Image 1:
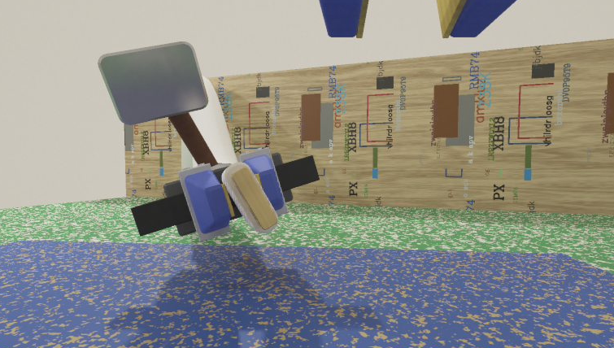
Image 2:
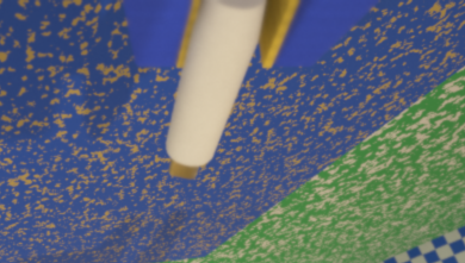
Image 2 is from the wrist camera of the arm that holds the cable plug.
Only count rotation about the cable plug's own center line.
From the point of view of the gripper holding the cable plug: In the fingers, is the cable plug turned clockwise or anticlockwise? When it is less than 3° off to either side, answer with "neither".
Clockwise

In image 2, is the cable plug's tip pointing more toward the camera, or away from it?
Away

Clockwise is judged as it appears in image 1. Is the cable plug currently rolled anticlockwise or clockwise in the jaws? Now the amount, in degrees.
Anticlockwise, 13°

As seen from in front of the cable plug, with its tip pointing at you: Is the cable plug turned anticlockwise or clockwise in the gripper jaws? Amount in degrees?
Anticlockwise, 13°
